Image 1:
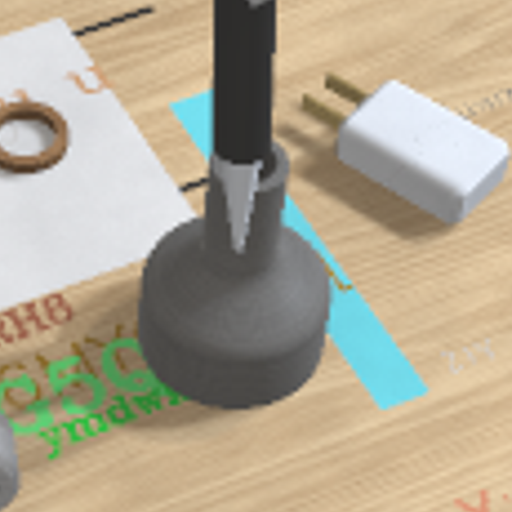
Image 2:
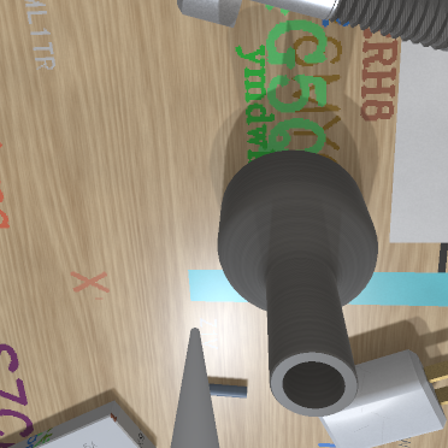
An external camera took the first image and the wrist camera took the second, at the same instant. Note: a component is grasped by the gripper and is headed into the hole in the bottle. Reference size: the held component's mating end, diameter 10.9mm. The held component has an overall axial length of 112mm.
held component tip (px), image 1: (238, 249)
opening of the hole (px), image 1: (249, 161)
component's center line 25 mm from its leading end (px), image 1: (240, 178)
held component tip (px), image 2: (195, 331)
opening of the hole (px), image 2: (313, 385)
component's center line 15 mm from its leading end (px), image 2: (195, 385)
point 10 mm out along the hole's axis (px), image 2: (318, 423)
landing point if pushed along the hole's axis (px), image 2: (196, 322)
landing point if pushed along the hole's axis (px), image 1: (237, 255)
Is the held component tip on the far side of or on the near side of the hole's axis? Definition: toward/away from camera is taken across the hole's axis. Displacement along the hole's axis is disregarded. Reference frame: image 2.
near side
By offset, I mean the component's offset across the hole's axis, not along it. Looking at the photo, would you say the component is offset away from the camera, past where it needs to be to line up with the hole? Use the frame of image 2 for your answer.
No
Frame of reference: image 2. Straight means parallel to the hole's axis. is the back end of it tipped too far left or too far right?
right
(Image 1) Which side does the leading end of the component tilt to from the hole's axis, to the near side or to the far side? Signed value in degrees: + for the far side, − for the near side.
-5
